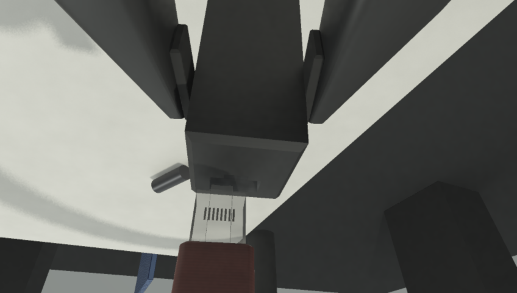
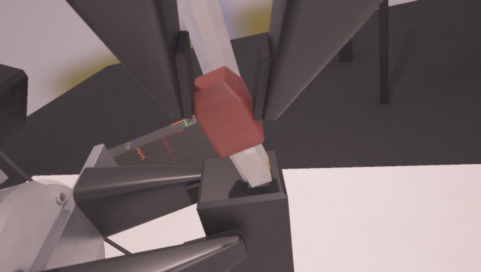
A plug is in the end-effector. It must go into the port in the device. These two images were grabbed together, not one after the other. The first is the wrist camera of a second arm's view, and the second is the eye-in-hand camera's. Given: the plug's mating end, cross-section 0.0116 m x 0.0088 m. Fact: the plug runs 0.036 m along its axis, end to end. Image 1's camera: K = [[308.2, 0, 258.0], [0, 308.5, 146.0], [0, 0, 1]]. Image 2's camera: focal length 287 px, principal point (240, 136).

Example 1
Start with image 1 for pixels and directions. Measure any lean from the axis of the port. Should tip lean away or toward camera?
toward

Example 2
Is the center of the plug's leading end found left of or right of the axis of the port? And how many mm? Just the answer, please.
Left, 3.0 mm

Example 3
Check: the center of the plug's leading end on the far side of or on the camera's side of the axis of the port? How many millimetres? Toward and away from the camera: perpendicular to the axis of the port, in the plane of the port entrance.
Far side, 1.0 mm
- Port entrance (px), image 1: (234, 185)
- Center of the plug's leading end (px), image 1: (220, 198)
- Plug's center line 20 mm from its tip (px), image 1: (214, 282)
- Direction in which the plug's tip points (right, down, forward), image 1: [-0.02, -0.70, 0.72]
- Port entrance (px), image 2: (257, 173)
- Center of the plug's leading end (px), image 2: (260, 172)
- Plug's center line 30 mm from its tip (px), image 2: (218, 96)
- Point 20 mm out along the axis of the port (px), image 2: (249, 124)
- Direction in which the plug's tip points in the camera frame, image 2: [0.41, 0.75, 0.52]
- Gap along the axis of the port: 3.3 mm
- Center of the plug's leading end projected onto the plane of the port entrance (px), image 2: (261, 179)
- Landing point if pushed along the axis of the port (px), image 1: (222, 186)

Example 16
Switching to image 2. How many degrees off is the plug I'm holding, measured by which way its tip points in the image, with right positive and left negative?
15.6°

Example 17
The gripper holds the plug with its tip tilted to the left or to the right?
The tip is tilted to the right.
